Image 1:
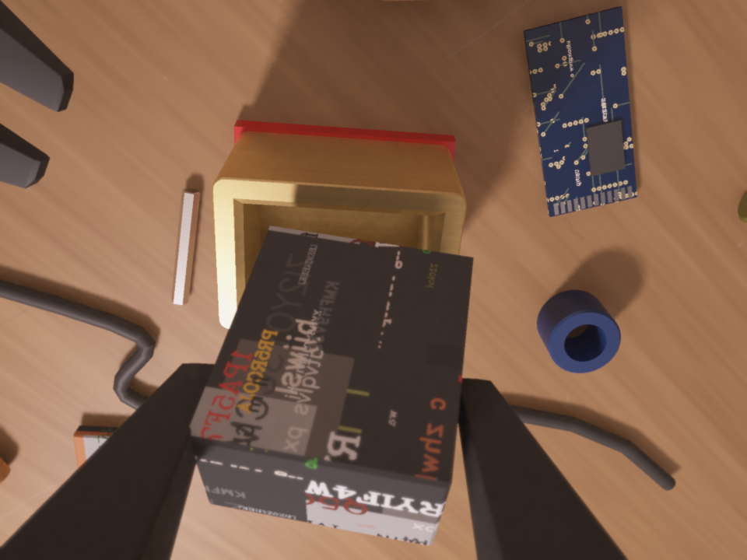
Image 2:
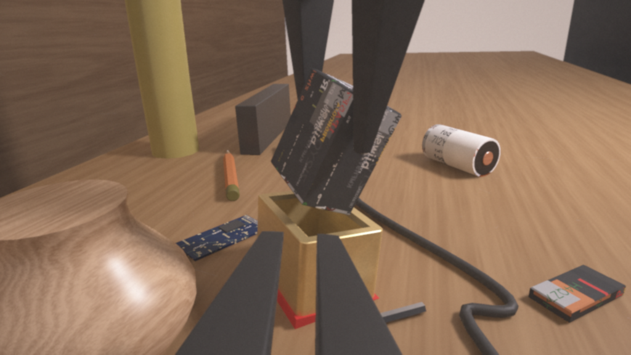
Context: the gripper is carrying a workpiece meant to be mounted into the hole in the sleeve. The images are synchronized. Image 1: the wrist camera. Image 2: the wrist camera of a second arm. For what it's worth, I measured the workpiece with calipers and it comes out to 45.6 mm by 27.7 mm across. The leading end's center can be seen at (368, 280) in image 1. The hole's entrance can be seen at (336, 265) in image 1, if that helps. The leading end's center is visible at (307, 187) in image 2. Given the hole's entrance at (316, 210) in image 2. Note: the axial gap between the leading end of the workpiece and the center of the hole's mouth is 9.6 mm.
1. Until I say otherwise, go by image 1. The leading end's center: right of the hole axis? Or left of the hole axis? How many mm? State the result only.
7.9 mm right
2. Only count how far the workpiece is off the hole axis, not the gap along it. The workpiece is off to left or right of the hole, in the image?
Right
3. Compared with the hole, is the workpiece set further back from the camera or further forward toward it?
Further forward
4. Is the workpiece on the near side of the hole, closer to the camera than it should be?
Yes
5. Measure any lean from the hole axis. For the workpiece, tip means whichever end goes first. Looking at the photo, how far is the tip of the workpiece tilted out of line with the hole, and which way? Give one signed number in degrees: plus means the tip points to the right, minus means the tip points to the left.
9°
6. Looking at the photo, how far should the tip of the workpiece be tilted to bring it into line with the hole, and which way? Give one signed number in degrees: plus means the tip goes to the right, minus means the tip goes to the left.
-9°
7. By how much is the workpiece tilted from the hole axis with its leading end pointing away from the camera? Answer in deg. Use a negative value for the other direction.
-19
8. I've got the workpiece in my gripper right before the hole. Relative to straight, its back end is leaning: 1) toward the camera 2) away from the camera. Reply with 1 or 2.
2
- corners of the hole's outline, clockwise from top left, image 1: (241, 206), (436, 219), (422, 319), (244, 308)
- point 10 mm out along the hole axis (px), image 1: (334, 285)
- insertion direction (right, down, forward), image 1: [0.00, -0.50, 0.87]
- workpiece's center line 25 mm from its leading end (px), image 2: (328, 144)
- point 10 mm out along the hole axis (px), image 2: (317, 192)
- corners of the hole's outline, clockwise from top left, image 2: (273, 197), (320, 192), (364, 225), (309, 234)
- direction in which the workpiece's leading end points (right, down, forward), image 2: [-0.42, 0.86, 0.28]
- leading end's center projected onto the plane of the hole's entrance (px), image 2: (306, 205)
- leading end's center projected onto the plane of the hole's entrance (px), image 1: (368, 261)
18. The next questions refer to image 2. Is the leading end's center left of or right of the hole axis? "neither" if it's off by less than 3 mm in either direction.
left
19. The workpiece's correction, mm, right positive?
5.0 mm
